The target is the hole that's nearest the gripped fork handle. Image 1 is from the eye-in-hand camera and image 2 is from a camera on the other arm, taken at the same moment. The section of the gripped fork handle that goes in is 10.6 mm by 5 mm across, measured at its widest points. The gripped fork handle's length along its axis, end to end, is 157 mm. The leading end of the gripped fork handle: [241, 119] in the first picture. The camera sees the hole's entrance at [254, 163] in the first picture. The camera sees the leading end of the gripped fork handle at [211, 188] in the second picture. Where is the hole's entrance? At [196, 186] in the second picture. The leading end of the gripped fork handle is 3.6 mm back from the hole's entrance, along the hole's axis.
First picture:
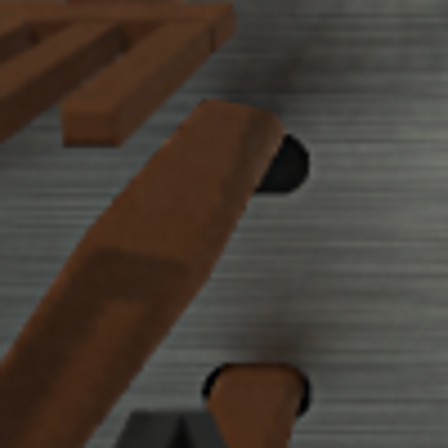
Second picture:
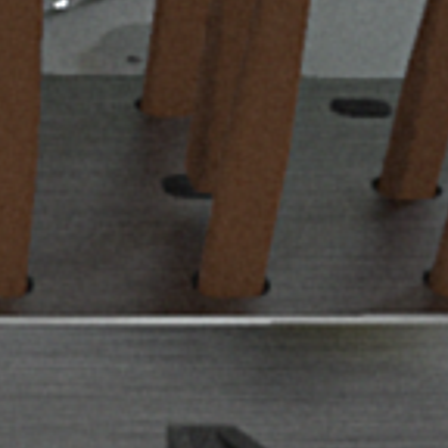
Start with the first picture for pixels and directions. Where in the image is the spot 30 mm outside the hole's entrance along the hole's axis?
[217, 227]
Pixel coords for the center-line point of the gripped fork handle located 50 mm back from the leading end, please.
[166, 227]
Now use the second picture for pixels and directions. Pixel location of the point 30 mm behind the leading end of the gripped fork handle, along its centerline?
[236, 36]
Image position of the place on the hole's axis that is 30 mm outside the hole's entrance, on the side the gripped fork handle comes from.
[220, 38]
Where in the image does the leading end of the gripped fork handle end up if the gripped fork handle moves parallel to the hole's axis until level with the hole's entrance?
[208, 205]
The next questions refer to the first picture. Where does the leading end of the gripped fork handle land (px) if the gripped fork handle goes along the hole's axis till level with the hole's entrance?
[245, 113]
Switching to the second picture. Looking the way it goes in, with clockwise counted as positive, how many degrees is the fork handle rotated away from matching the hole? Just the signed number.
+11
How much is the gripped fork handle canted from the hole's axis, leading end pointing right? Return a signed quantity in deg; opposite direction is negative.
0
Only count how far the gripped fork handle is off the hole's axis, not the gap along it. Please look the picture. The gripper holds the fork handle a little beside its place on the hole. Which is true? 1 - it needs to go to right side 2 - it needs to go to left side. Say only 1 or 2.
2
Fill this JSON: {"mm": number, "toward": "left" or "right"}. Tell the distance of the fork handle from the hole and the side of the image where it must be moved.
{"mm": 3, "toward": "left"}
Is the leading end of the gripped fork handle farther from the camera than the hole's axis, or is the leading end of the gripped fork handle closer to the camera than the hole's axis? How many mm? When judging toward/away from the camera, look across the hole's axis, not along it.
closer, 5 mm
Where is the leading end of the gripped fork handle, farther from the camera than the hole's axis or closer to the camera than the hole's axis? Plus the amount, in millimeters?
closer, 5 mm
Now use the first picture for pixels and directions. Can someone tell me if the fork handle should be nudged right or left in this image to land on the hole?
It should be nudged right.
